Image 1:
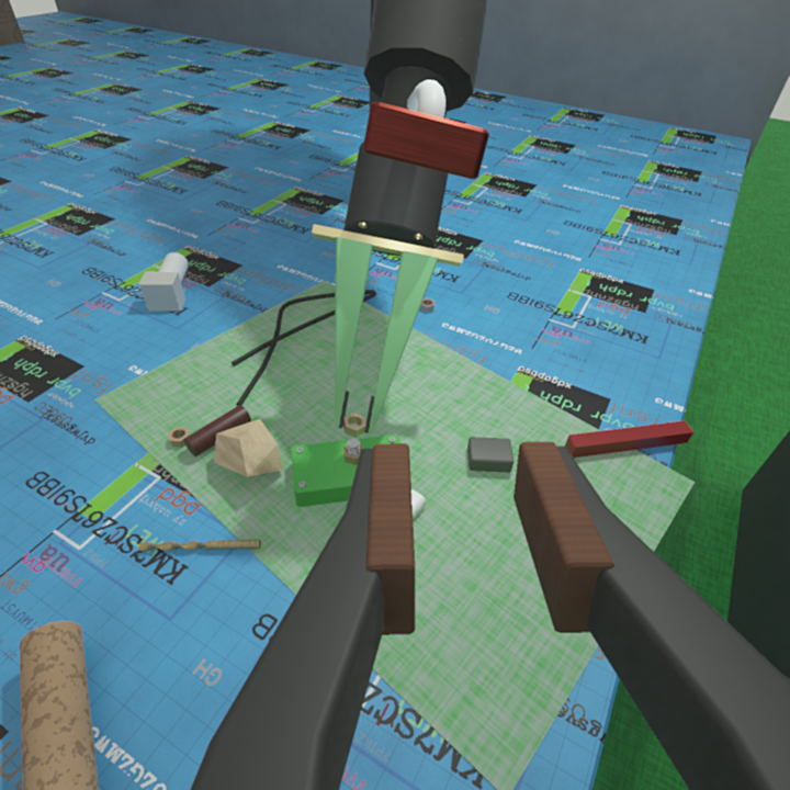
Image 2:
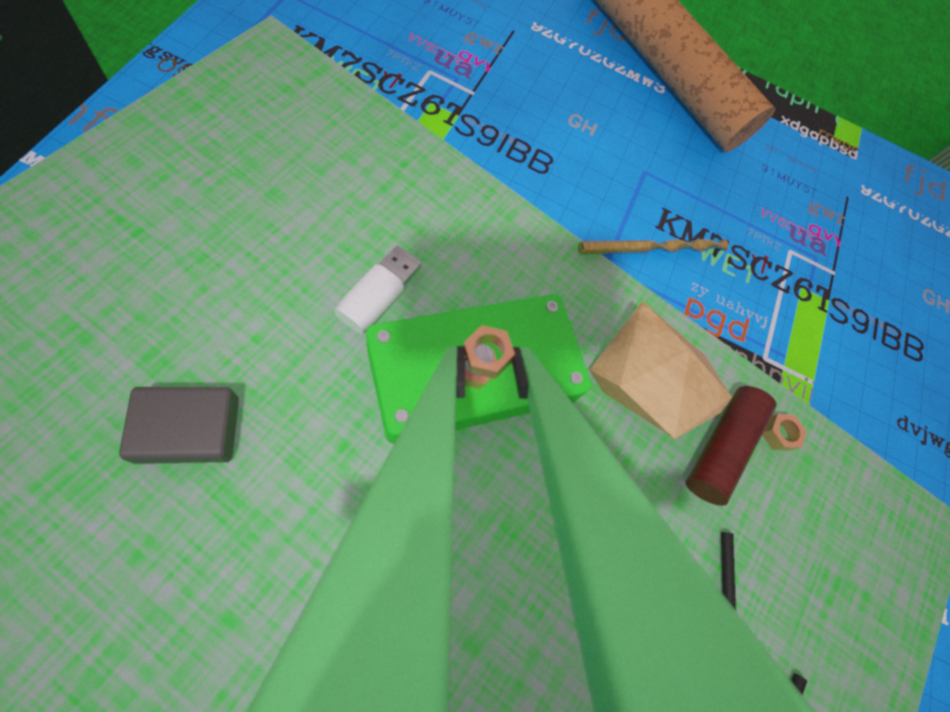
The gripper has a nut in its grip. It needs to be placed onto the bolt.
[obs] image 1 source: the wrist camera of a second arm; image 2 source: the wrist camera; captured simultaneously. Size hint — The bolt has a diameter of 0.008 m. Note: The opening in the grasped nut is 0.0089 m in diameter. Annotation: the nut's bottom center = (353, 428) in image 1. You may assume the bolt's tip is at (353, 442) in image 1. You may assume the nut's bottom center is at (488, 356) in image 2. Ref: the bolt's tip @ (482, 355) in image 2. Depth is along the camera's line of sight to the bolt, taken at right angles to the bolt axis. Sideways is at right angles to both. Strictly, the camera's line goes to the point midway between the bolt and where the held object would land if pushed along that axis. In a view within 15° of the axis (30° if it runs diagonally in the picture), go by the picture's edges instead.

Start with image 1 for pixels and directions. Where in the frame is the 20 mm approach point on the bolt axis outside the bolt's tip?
(352, 420)
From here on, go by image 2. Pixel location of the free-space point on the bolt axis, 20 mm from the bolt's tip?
(495, 329)
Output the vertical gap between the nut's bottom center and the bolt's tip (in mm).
8.7 mm
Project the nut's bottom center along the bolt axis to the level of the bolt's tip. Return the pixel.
(482, 366)
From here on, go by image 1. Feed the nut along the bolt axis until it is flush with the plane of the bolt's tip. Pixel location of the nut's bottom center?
(354, 437)
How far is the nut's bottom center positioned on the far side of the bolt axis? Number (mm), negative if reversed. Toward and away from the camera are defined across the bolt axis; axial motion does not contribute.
+3.8
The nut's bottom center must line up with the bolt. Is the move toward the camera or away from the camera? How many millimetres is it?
toward, 3.8 mm
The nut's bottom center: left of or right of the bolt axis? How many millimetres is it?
right, 0.4 mm
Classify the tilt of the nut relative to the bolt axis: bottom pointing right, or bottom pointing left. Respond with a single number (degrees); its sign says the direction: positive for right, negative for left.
-7.7
